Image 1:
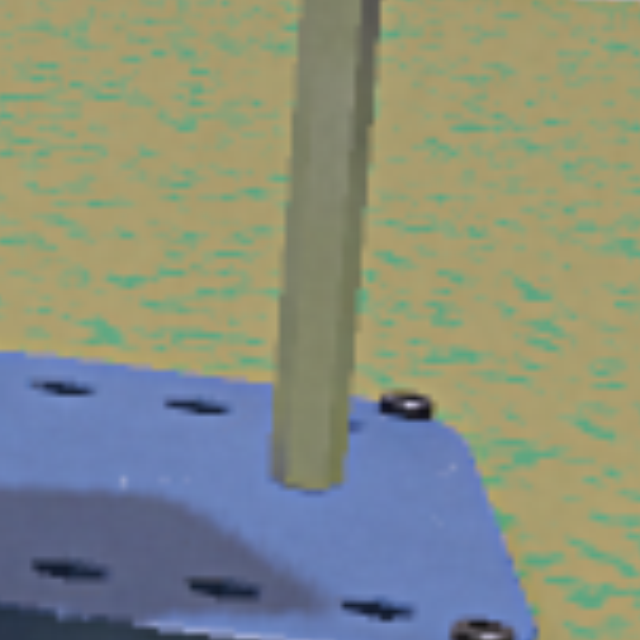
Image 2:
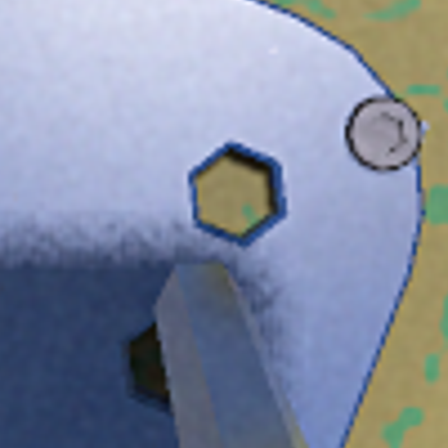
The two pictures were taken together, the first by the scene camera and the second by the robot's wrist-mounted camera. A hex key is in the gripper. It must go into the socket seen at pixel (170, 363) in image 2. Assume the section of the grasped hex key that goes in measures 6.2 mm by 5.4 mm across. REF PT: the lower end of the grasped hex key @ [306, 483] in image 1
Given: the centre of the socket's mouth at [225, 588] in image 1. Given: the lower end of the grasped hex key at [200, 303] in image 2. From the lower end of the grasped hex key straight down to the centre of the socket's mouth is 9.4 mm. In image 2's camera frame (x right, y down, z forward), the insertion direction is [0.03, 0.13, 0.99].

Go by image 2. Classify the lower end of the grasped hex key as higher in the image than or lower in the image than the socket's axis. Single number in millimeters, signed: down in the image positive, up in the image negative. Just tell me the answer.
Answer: -5.0
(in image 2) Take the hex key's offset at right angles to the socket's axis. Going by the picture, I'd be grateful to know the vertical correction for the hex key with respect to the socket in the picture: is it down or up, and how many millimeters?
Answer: Down, 5.0 mm
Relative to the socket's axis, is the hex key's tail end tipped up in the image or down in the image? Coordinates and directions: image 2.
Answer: down
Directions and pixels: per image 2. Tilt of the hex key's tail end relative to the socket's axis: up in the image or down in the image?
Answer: down
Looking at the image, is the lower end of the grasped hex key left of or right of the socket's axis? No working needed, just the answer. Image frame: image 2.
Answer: right
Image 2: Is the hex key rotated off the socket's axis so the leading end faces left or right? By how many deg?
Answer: 0.7° left
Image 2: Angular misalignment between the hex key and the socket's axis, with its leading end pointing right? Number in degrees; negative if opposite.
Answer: -0.7
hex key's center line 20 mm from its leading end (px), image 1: [323, 237]
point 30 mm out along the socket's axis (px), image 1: [275, 221]
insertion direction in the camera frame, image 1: [-0.15, 0.90, 0.41]
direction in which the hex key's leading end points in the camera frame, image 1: [-0.08, 0.88, 0.46]
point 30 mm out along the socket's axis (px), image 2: [185, 432]
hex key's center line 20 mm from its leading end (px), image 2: [220, 368]
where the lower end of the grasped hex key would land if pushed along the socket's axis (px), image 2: [195, 289]
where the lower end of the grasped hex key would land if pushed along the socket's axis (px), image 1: [290, 595]
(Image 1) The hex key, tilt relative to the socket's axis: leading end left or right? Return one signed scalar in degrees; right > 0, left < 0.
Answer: +3.8
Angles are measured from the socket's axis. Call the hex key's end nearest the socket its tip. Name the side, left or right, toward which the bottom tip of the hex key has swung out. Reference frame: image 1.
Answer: right
